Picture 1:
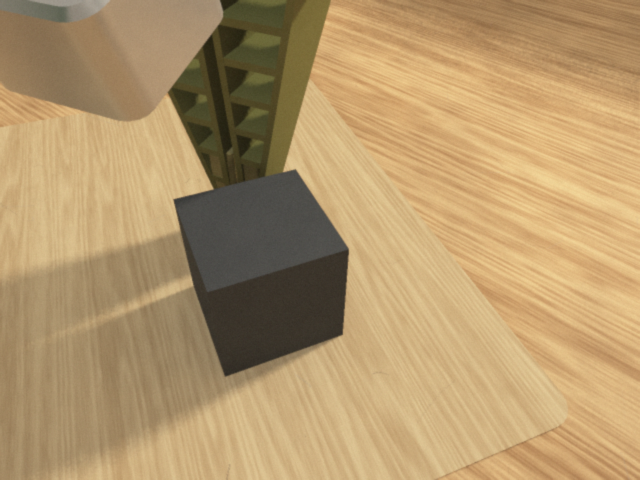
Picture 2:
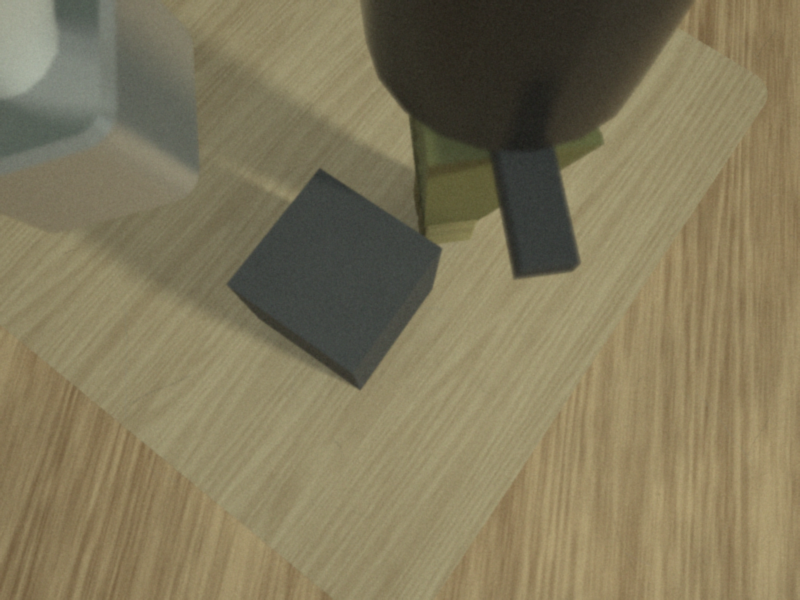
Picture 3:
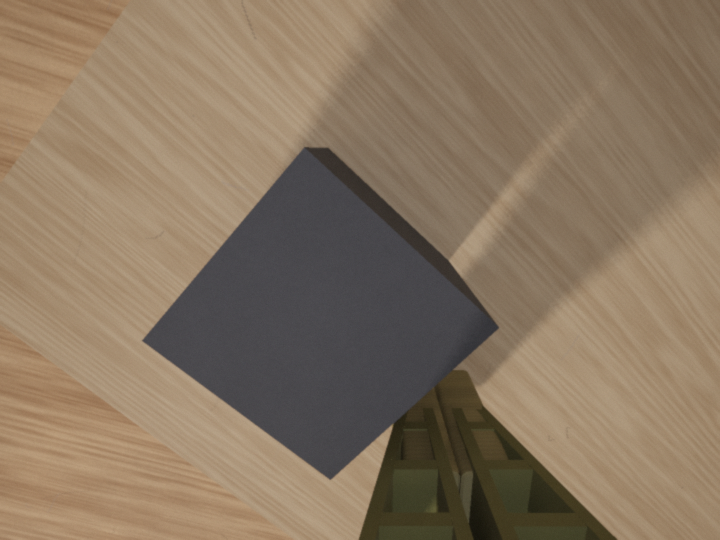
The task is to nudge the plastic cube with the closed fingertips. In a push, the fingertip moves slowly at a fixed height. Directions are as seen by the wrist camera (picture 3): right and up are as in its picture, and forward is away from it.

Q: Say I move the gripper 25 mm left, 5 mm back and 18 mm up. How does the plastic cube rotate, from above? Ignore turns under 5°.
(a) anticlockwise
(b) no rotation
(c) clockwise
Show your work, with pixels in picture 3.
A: The push goes from [429, 397] to [343, 339].
In picture 3, it goes mostly left.
The center of mass is at [329, 291]. Projected to the push's height, it's at [334, 271].
The push's line passes below the center of mass.
Pushing left, below the center of mass, turns it clockwise.
Answer: c
